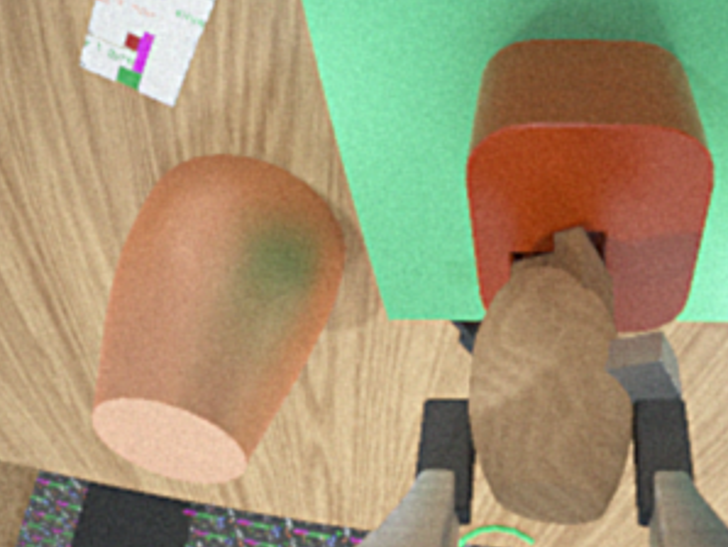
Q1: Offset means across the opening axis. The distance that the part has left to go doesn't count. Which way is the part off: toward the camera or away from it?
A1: Toward the camera, 2.3 mm.
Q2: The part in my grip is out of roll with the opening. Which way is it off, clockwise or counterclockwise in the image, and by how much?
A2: Counterclockwise, by 23°.
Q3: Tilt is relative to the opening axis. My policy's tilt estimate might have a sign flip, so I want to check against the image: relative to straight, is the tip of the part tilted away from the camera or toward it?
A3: The tip is tilted toward the camera.
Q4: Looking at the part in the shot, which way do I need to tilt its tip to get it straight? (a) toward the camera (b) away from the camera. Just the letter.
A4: b
